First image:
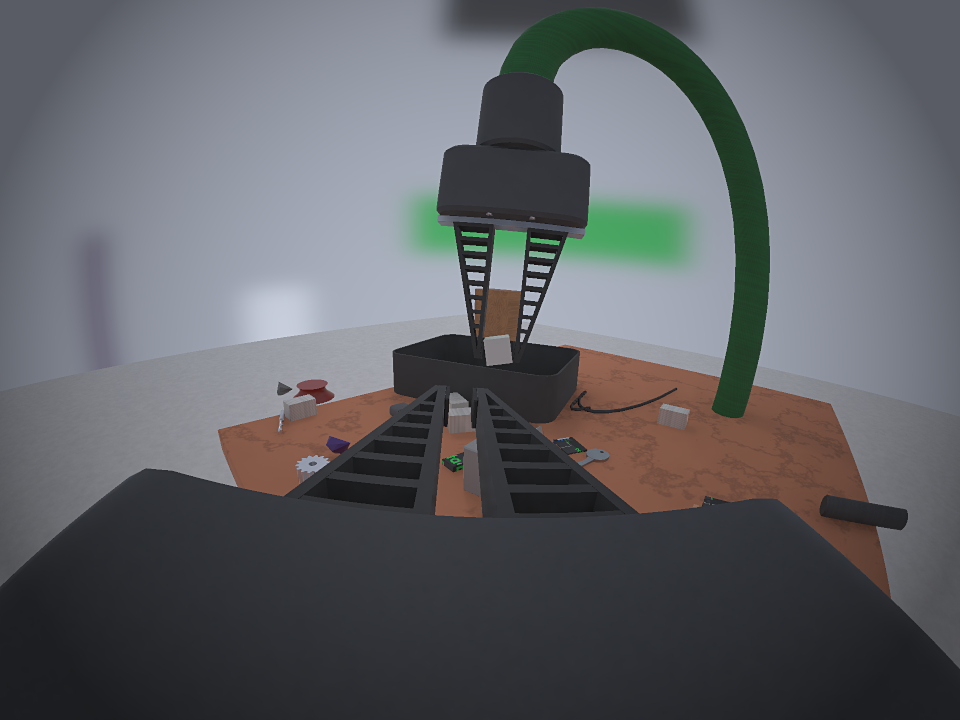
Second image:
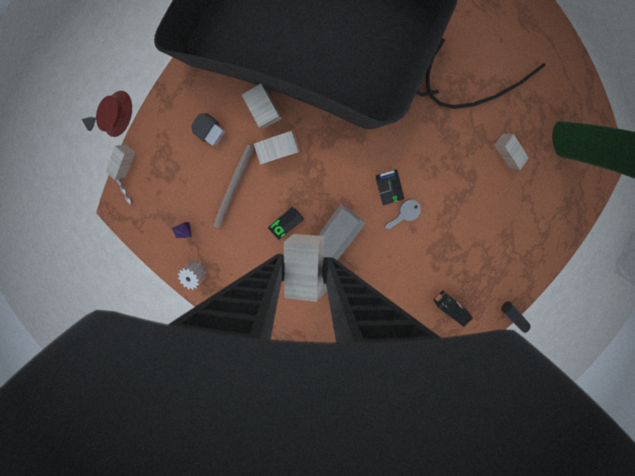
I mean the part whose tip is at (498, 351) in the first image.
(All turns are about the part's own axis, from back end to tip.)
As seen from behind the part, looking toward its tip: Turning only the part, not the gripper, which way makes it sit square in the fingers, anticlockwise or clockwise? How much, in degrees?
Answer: anticlockwise, 13°
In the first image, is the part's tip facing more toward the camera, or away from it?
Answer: toward
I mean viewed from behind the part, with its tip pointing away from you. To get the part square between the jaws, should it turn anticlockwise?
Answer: yes
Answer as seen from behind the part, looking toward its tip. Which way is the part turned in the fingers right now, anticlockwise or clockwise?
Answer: clockwise
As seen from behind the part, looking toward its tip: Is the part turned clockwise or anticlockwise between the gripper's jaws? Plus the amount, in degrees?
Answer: clockwise, 13°
